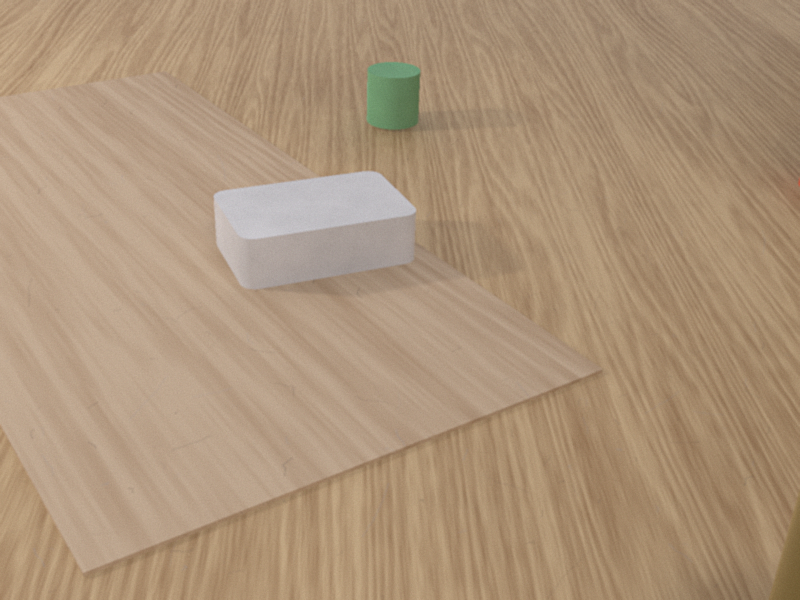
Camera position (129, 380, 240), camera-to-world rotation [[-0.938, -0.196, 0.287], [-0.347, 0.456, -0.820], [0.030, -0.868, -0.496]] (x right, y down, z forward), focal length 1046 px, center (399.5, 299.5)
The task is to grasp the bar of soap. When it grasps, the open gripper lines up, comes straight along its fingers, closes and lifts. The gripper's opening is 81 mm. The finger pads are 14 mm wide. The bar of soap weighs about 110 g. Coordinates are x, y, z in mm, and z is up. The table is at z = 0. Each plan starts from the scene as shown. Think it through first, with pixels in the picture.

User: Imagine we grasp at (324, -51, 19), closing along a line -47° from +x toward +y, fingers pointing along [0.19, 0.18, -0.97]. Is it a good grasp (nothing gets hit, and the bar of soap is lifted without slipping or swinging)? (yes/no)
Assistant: Open fingertips: (294, 181) and (348, 247)
Their height above the table: 19 mm
Way in: clear.
The fingers overlap it by 9 mm from their tips.
Width at the pads: 57 mm
Once gripped, the pads press on it head-on.
Weight: about 110 g
Center of mass: (314, 226)
The pads can hold that.
Answer: yes

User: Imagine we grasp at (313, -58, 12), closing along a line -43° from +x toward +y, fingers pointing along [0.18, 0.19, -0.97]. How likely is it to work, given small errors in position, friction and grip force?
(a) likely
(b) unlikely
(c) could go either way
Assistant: Open fingertips: (314, 192) and (380, 257)
Their height above the table: 12 mm
Way in: clear.
The fingers overlap it by 17 mm from their tips.
Width at the pads: 57 mm
Once gripped, the pads press on it head-on.
Weight: about 110 g
Center of mass: (314, 226)
The pads can hold that.
Answer: a

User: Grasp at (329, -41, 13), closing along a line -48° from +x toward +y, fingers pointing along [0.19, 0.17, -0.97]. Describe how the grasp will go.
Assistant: Open fingertips: (278, 196) and (327, 265)
Their height above the table: 13 mm
Way in: clear.
The fingers overlap it by 15 mm from their tips.
Width at the pads: 57 mm
Once gripped, the pads press on it head-on.
Weight: about 110 g
Center of mass: (314, 226)
The pads can hold that.
Answer: It's held firmly, and lifts cleanly.

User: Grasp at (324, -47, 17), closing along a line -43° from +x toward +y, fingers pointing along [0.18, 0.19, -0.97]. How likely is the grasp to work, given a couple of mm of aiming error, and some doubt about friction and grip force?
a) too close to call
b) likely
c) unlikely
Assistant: Open fingertips: (286, 188) and (350, 253)
Their height above the table: 17 mm
Way in: clear.
The fingers overlap it by 12 mm from their tips.
Width at the pads: 57 mm
Once gripped, the pads press on it head-on.
Weight: about 110 g
Center of mass: (314, 226)
The pads can hold that.
Answer: b

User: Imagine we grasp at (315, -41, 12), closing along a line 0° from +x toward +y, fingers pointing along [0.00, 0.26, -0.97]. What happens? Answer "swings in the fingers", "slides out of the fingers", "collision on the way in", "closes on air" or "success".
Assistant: Open fingertips: (254, 222) and (406, 251)
Their height above the table: 12 mm
Way in: a finger hits the bar of soap at (260, 187).
Answer: collision on the way in
